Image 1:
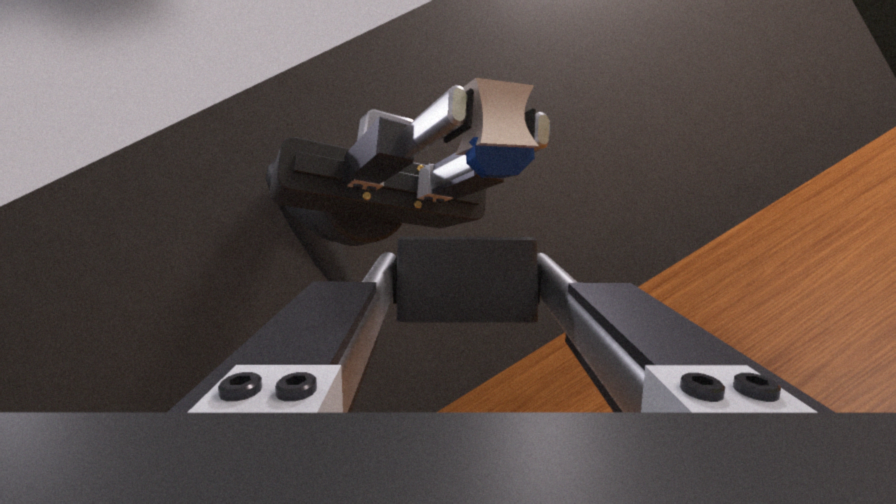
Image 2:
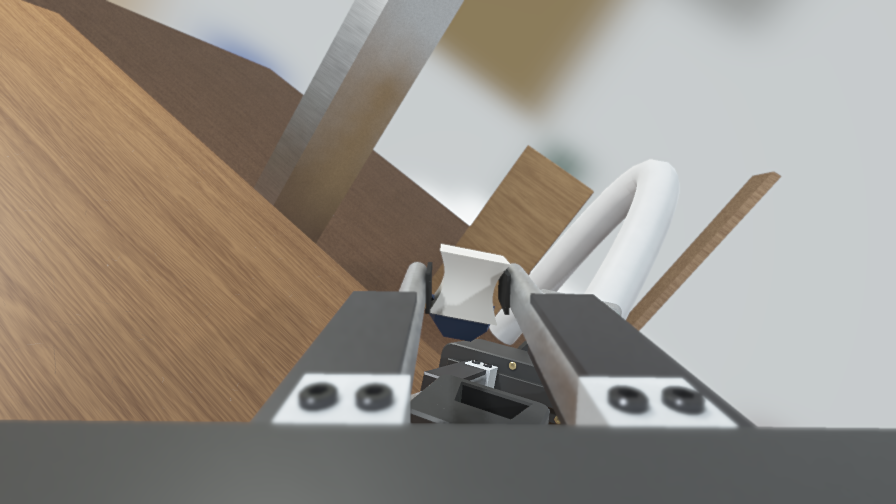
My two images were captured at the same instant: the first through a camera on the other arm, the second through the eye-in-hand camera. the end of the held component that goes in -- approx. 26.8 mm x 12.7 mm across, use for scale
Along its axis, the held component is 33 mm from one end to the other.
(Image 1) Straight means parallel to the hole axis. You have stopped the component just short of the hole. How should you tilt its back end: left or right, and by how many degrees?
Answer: Right, 4°
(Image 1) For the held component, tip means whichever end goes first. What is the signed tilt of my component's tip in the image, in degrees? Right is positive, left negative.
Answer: 4°
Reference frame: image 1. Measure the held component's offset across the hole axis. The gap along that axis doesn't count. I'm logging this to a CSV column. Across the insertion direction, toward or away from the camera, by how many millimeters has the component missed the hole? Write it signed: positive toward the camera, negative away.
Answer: -7
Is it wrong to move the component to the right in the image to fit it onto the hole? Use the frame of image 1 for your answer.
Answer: Yes
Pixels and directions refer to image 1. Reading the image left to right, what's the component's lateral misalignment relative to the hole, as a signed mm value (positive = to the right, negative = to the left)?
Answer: +14 mm
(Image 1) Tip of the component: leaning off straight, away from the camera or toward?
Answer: Away
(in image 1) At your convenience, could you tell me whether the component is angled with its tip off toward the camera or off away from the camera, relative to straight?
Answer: Away
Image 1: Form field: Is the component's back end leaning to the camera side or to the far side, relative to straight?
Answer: The back end leans 4° to the camera side.
